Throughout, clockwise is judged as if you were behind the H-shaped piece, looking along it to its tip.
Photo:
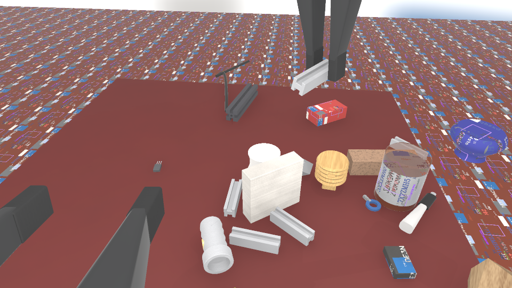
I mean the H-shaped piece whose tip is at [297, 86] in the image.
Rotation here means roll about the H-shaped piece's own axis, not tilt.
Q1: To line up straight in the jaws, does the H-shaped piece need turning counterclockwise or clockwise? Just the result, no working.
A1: clockwise
